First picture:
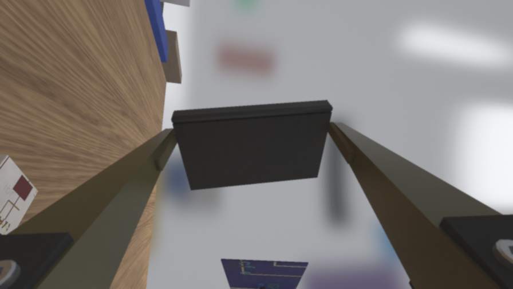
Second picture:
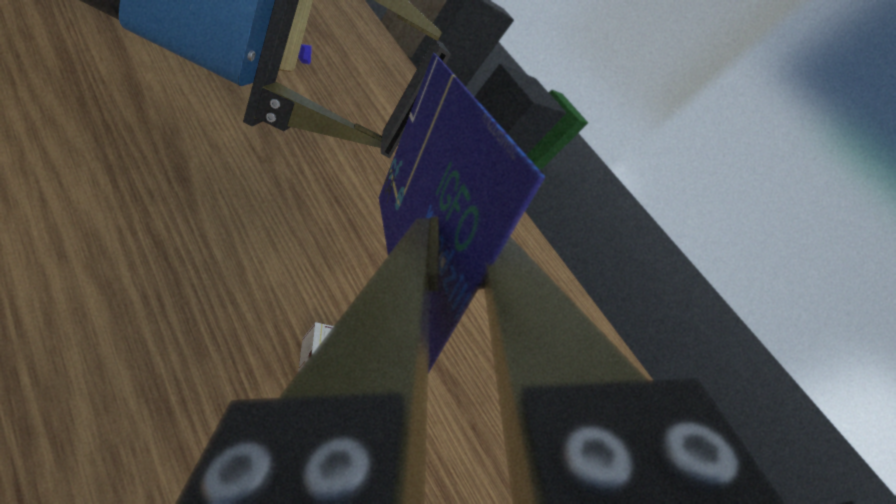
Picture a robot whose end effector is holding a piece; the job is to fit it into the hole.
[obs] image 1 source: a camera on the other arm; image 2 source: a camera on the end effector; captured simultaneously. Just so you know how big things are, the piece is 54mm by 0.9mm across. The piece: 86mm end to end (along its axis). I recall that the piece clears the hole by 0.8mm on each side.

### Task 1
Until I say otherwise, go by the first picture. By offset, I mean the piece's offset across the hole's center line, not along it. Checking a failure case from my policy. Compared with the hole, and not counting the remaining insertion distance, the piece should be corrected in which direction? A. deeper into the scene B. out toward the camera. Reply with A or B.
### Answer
A

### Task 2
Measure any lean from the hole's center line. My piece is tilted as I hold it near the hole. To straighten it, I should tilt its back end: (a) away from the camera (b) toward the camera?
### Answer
b

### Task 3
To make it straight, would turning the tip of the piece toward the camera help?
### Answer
No

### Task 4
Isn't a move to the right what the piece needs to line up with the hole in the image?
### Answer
No

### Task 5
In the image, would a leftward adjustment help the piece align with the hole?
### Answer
Yes
